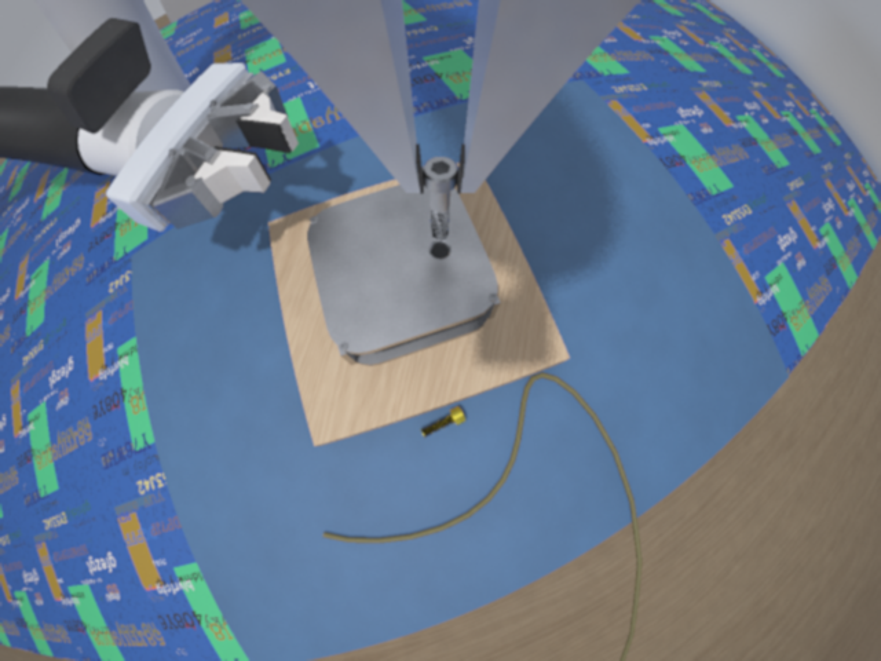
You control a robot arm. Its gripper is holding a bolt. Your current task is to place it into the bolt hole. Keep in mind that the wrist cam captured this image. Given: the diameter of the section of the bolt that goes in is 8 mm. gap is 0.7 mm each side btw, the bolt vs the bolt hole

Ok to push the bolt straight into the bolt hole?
Yes. It's lined up and straight, so slide it straight in.
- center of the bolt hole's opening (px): [440, 249]
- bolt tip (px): [439, 233]
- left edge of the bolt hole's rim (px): [430, 249]
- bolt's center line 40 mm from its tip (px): [440, 174]
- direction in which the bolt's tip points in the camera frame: [-0.01, 0.29, 0.96]
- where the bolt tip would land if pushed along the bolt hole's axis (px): [439, 249]
